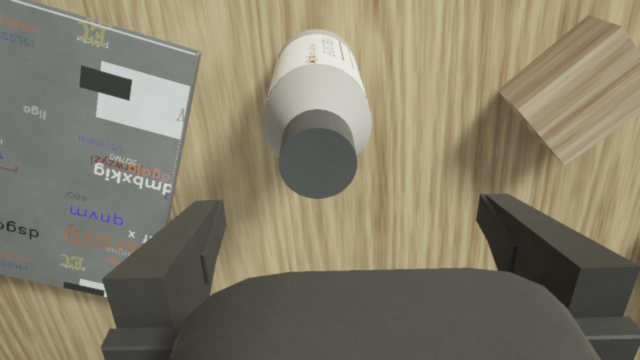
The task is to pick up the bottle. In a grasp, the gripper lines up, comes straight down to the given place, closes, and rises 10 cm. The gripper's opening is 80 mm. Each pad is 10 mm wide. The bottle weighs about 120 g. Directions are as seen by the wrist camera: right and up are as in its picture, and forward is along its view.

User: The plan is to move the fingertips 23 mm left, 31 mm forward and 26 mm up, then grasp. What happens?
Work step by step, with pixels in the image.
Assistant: Open fingertips: (179, 138) and (389, 133)
Their height above the table: 107 mm
Way in: clear.
The fingers overlap it by 17 mm from their tips.
Width at the pads: 29 mm
Once gripped, the pads press on it head-on.
Weight: about 120 g
Center of mass: (316, 100), 4 mm horizontally from the middle of where it's gripped
The pads can hold that.
Answer: It's held firmly, and lifts cleanly.
